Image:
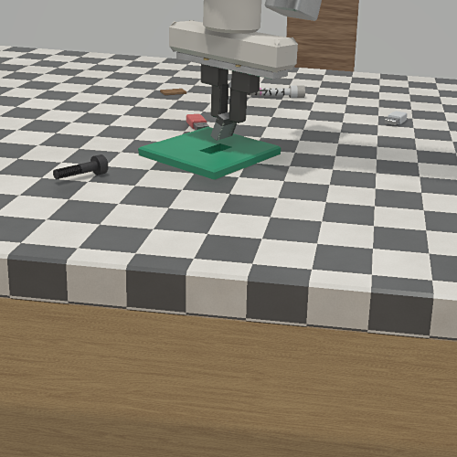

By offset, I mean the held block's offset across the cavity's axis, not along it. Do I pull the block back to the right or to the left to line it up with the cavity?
left
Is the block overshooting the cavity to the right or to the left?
right
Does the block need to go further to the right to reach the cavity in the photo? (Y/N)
N
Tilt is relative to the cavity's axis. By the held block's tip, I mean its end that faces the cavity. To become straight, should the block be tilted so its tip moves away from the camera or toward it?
It should be tilted so its tip moves toward the camera.
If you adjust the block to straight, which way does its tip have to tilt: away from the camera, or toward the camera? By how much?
Toward the camera, 14 degrees
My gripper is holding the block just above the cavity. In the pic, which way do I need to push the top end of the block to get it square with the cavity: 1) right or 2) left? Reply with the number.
2
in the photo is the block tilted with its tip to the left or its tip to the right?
left
